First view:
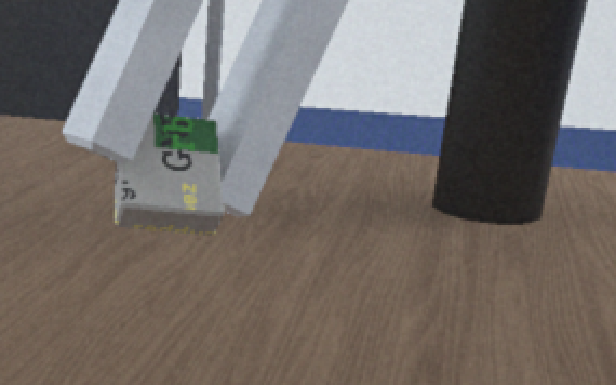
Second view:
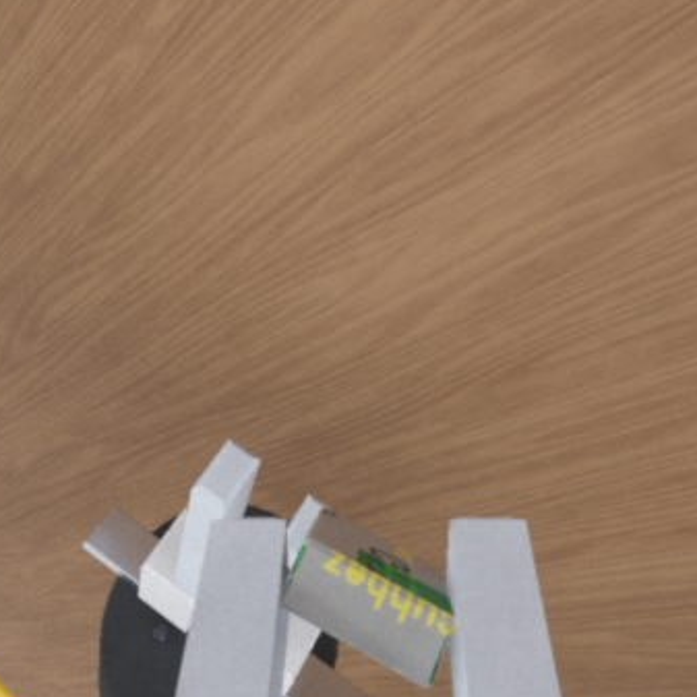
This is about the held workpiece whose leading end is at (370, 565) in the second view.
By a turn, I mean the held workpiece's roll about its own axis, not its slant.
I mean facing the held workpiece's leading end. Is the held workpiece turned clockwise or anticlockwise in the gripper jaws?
anticlockwise

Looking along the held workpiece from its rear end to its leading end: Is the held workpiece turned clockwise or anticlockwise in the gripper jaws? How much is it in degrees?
26° clockwise
